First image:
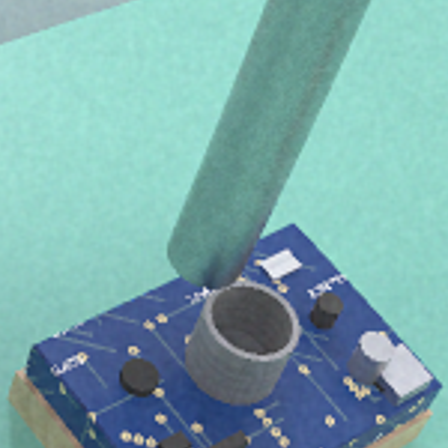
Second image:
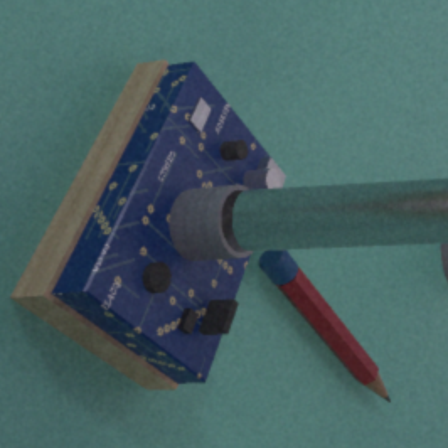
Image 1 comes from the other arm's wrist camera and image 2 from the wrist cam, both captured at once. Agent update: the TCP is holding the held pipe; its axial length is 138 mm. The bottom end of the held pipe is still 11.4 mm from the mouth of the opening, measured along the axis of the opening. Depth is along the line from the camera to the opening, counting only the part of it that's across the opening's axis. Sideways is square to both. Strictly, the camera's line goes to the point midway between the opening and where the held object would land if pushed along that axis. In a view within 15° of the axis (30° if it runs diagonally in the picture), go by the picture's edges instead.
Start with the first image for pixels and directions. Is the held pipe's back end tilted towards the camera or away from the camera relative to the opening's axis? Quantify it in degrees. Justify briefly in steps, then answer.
If it were straight, the held pipe would be seen about 45° from end-on
It's seen about 43° from end-on
Its back end leans 45 - 43 = 2° towards the camera, so its tip points away from the camera
So: towards, 2°
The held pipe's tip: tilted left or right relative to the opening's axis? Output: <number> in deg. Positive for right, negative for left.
-2
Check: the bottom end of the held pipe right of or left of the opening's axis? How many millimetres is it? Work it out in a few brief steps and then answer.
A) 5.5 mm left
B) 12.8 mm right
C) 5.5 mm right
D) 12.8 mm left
Tip at (205, 256), opening at (252, 319)
Gap along the axis ≈ 11.4 mm
Pushed straight in, it lands at (189, 296)
Its miss has a component of 67.6 px left
Scale that way ≈ 5.28 px/mm
Offset = 67.6 / 5.28 = 12.8 mm
So: D
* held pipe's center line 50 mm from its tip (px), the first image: (291, 62)
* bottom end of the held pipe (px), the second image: (250, 220)
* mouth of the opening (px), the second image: (240, 221)
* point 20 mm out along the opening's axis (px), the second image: (309, 215)
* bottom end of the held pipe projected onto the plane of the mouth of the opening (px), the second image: (209, 223)
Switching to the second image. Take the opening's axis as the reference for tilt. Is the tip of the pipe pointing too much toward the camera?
Yes
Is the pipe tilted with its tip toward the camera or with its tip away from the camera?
It's tilted 2° with its tip toward the camera.
